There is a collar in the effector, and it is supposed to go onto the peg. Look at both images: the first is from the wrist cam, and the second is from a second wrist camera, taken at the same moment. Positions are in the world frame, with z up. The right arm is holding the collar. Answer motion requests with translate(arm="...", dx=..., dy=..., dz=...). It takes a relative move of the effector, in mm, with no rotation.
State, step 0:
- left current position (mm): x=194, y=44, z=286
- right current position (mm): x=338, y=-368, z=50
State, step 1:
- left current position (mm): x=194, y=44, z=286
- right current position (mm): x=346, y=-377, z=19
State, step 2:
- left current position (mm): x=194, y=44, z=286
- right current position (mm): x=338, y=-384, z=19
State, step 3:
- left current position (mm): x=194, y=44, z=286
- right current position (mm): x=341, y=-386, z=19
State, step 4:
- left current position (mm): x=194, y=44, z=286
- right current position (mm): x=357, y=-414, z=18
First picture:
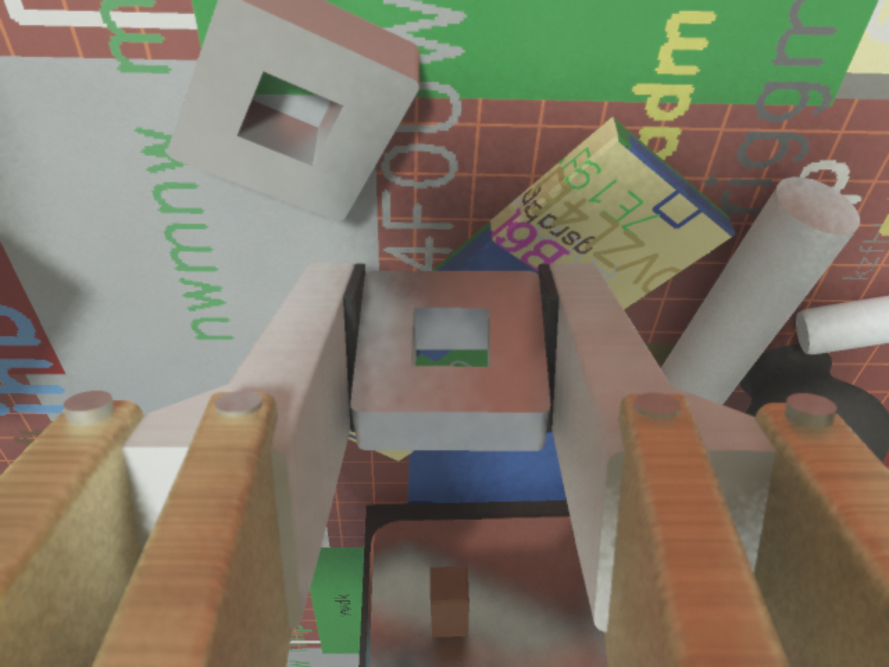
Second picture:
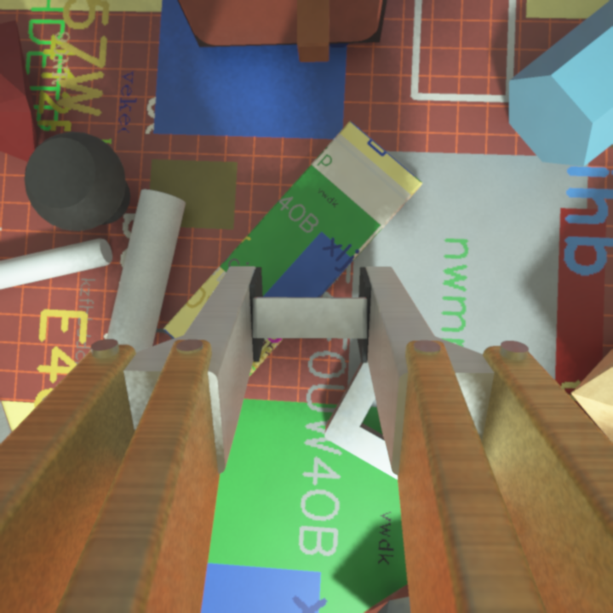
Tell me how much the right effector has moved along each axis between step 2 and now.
x=19, y=-30, z=-1
